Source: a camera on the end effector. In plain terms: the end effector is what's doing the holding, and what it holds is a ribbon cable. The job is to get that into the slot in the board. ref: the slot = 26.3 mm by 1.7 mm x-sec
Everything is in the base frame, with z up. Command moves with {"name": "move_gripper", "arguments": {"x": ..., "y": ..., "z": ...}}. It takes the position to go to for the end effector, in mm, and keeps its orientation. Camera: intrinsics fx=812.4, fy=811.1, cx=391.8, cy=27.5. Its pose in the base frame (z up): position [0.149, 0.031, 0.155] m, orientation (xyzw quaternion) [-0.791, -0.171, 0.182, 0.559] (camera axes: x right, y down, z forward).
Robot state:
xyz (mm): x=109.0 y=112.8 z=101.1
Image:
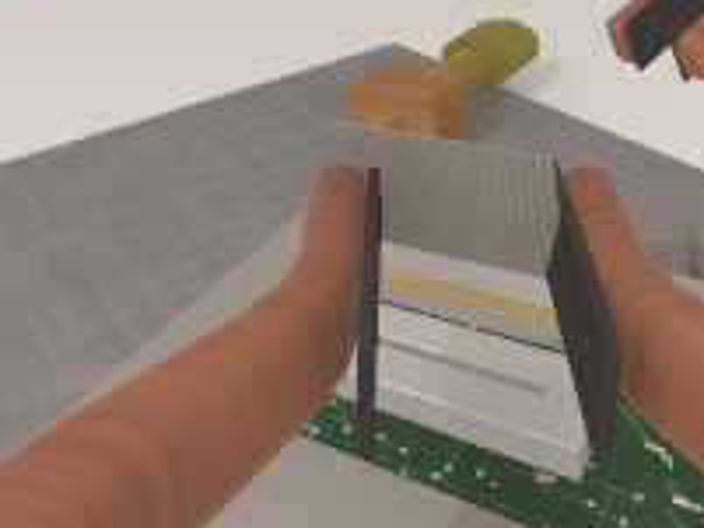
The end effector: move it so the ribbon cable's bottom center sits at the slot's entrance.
{"name": "move_gripper", "arguments": {"x": 105.9, "y": 111.1, "z": 91.7}}
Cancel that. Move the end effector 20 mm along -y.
{"name": "move_gripper", "arguments": {"x": 109.0, "y": 92.8, "z": 101.1}}
